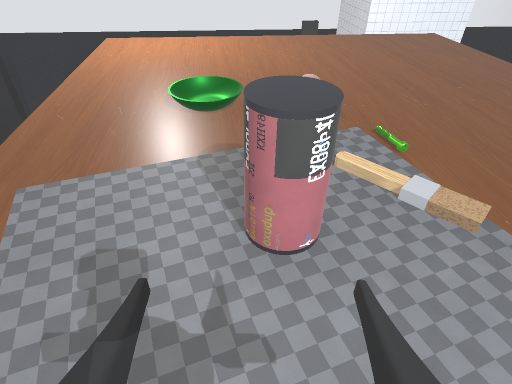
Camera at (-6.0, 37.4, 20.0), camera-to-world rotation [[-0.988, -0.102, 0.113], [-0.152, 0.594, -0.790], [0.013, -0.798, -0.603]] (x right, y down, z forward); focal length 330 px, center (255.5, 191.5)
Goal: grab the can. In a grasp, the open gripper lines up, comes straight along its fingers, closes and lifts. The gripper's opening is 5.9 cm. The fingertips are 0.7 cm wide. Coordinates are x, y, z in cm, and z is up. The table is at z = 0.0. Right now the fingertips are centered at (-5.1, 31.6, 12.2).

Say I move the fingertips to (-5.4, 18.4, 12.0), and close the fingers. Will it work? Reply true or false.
false
